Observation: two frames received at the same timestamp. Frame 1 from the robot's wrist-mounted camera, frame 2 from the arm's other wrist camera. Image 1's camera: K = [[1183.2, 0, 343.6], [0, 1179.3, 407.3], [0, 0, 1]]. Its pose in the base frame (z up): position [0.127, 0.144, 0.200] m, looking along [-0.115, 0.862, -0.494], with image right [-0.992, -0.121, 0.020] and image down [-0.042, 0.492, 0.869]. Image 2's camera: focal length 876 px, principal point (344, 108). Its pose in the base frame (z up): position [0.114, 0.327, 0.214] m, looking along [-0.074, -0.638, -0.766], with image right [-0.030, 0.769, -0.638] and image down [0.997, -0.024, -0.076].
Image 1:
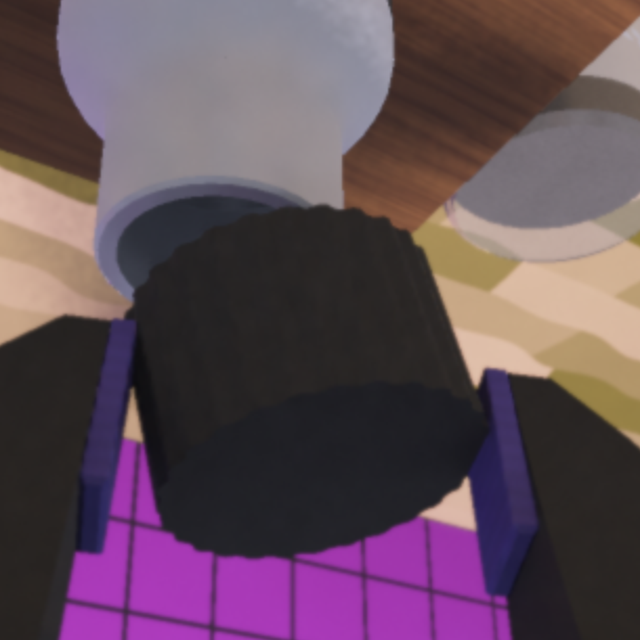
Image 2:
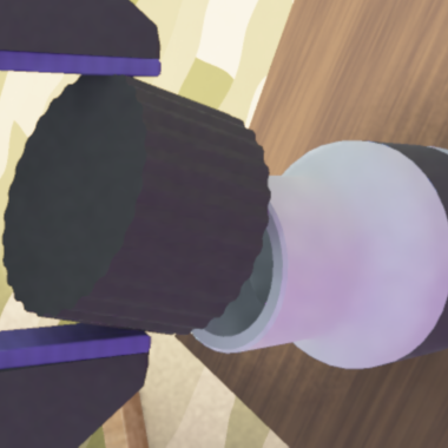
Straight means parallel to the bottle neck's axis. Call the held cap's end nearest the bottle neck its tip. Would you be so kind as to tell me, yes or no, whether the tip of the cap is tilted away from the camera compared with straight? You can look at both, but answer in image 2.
No

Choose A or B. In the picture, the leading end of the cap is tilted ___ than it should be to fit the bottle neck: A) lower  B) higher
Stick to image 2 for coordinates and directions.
A

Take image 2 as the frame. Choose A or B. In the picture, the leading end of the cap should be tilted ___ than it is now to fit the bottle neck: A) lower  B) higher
B
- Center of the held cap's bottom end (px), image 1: (280, 312)
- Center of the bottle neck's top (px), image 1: (219, 261)
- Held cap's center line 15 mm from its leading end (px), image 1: (316, 444)
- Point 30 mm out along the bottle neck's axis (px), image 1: (208, 548)
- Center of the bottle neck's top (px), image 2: (221, 262)
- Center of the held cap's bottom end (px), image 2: (192, 220)
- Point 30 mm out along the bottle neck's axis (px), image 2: (19, 278)
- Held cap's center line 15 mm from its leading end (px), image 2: (95, 195)
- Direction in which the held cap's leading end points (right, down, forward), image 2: [0.66, 0.29, 0.69]
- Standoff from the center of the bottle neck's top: 5.5 mm
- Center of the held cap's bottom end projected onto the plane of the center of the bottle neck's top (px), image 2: (223, 219)
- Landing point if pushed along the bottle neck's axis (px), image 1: (280, 265)

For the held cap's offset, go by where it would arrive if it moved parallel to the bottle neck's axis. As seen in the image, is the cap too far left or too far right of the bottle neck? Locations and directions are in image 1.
Too far right

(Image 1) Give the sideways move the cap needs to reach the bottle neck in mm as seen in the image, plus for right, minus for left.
-5.9 mm

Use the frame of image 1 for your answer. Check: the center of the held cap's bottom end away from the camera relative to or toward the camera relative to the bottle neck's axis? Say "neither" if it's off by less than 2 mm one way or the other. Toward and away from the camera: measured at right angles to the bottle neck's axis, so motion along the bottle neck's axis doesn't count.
neither
